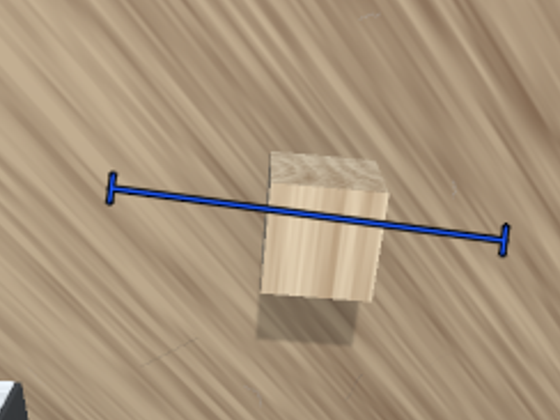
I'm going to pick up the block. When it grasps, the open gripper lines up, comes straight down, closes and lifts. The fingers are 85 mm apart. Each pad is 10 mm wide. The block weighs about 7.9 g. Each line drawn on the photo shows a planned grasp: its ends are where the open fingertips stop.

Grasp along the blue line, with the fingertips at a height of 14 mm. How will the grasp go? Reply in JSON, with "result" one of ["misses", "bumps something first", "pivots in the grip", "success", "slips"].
{"result": "success"}
